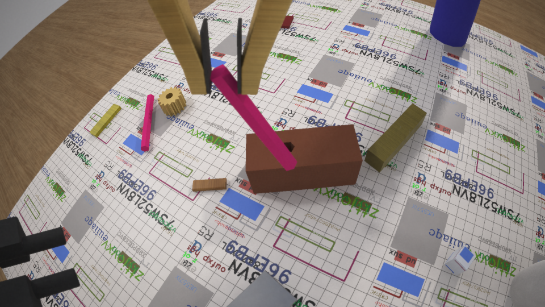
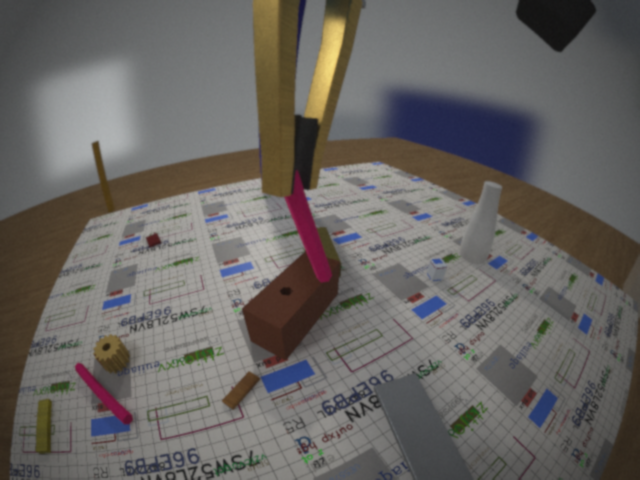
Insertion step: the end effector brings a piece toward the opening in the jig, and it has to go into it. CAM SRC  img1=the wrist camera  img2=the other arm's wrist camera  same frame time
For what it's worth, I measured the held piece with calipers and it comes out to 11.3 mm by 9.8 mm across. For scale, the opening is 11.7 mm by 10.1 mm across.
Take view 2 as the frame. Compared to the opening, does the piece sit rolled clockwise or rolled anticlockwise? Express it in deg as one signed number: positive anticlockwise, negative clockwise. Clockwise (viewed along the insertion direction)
0
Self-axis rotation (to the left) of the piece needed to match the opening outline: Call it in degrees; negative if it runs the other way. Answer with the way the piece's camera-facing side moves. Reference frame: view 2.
0
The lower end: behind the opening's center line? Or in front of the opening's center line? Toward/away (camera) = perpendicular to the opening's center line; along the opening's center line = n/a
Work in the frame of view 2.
in front
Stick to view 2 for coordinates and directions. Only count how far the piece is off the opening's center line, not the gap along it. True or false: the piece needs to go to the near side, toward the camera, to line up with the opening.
False
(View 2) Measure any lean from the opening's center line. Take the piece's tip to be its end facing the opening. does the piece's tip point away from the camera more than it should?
yes
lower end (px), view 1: (289, 164)
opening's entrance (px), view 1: (287, 147)
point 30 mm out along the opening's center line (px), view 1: (285, 124)
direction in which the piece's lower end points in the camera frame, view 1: [0.45, 0.54, 0.71]
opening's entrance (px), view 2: (286, 290)
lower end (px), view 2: (324, 276)
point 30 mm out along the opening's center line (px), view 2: (283, 261)
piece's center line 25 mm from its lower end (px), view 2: (316, 254)
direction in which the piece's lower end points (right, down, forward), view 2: [0.22, 0.66, 0.71]
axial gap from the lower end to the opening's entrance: 29.4 mm
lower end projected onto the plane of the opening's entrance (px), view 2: (323, 305)
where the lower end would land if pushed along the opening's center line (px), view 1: (291, 183)
